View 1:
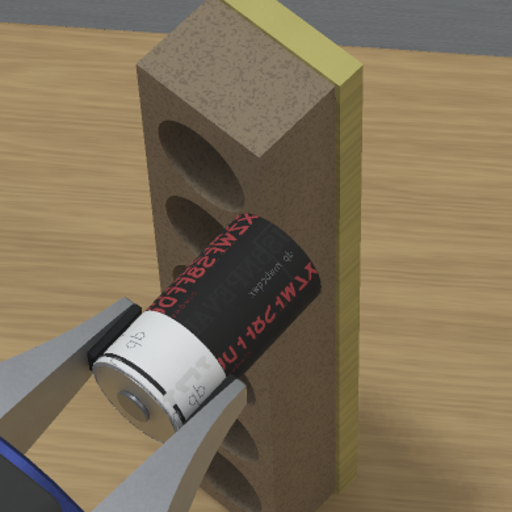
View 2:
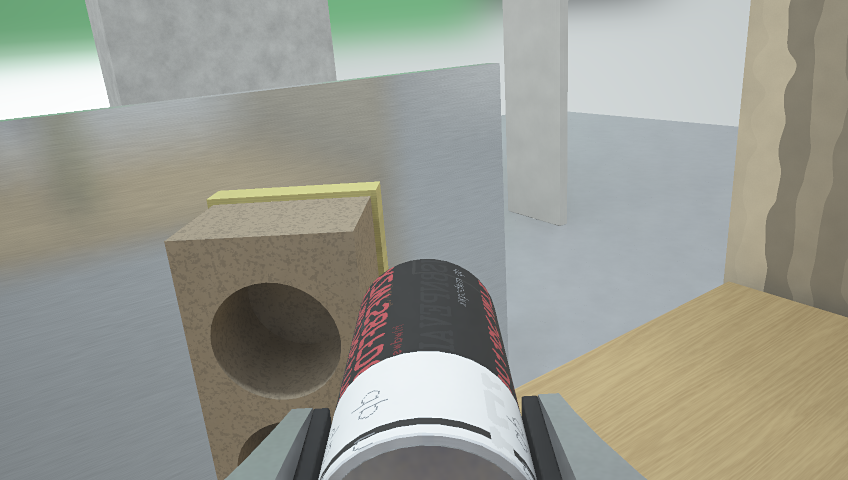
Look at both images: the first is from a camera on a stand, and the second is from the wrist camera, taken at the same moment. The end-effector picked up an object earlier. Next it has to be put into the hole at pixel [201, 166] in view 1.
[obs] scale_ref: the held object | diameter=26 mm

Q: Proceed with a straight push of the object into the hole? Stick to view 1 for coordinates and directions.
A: Not yet. Tilt the object's rear end 2.2° toward the top of the picture, pivoting on its tip. Shift the object 27.2 mm toward the top of the picture and 20.9 mm to the far side. Then push it straight in.
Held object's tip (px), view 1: (278, 254)
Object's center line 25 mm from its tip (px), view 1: (208, 328)
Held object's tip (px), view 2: (427, 321)
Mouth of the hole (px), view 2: (275, 343)
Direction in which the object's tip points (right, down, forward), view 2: [0.00, -0.32, 0.95]
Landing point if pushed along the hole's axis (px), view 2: (429, 300)
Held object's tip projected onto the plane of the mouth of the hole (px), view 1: (305, 228)
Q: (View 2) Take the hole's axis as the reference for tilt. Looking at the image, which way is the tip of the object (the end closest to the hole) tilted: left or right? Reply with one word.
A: left
